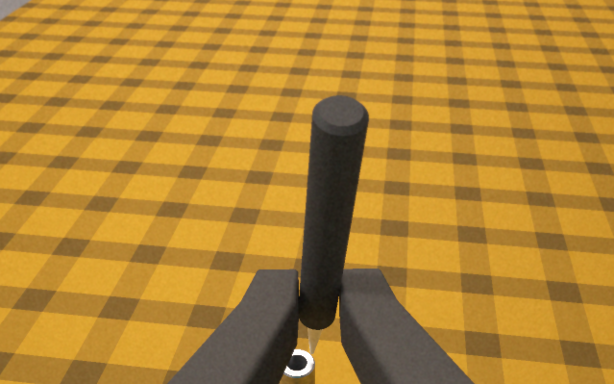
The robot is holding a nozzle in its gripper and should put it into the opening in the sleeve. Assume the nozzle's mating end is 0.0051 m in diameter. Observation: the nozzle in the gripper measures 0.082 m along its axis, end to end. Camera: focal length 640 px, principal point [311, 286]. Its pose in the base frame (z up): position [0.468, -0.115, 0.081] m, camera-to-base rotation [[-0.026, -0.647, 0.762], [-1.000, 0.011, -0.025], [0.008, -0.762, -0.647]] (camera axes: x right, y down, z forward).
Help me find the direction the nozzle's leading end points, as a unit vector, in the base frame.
[0.29, 0.04, -0.96]
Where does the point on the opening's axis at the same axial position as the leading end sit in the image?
[296, 358]
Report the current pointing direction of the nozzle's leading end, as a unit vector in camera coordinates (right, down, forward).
[-0.05, 0.54, 0.84]
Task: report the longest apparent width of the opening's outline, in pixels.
21 px
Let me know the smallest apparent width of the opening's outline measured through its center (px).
16 px
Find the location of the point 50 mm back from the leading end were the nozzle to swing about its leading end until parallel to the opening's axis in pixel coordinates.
[310, 197]
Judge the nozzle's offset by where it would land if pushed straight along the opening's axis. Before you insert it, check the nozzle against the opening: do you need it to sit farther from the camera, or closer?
Closer
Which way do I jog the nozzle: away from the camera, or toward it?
toward
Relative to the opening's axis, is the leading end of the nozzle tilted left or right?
left
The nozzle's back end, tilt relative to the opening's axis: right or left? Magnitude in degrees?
right, 3.3°
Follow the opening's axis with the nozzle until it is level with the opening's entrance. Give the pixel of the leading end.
[312, 356]
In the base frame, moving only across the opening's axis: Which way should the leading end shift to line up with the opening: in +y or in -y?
+y
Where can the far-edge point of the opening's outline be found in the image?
[296, 354]
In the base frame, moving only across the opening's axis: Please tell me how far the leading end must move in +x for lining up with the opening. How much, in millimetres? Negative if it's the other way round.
-1.8
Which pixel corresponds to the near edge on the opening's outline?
[297, 371]
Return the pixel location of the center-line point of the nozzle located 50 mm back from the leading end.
[326, 235]
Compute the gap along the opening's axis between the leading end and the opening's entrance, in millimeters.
1.8 mm
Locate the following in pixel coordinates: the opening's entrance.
[296, 362]
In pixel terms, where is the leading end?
[312, 352]
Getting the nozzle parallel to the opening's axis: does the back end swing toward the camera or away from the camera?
away
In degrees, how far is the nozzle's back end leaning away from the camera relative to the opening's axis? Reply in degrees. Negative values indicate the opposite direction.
-12.5
